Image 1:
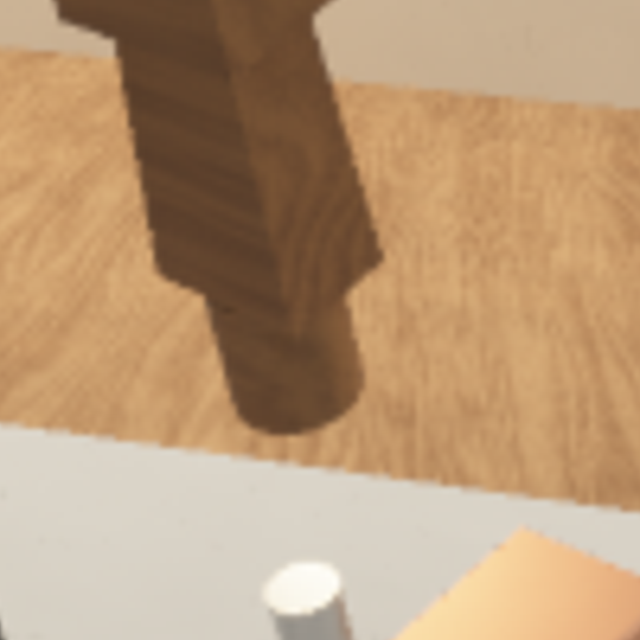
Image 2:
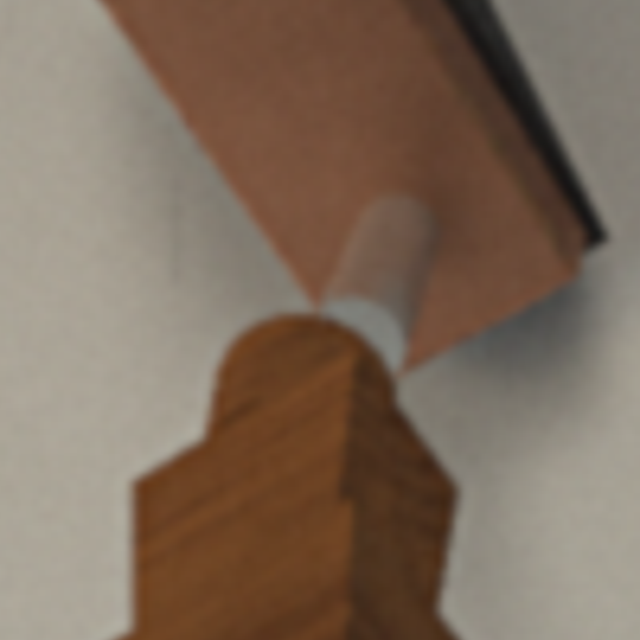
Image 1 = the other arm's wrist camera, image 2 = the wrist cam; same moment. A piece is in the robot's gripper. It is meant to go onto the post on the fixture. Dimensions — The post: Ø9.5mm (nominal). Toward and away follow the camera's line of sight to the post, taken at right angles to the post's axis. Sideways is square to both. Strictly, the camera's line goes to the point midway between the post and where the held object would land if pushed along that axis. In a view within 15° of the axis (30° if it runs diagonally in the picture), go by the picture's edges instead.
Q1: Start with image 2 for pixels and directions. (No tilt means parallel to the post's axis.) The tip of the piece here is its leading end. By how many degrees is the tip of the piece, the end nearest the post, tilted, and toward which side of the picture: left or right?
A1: 6° to the left
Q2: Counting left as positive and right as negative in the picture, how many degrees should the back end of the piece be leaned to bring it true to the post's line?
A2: 6°
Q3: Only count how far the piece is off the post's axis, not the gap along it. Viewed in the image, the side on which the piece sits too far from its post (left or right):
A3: Left
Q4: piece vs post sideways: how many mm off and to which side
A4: 2.4 mm, left
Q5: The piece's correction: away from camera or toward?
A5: Away from the camera.
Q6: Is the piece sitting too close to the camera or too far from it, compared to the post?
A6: Too close
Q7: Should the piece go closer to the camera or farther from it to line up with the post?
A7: Farther
